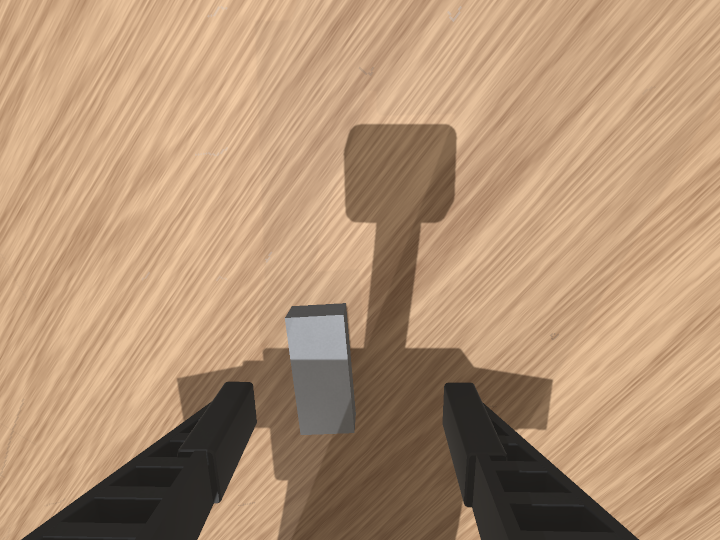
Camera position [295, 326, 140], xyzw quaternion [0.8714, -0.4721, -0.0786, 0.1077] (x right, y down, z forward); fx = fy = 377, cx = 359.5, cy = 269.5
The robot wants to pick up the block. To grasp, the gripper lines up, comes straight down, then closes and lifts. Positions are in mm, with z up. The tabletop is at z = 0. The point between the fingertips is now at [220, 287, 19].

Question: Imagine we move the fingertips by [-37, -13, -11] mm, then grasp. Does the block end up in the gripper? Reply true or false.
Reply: false
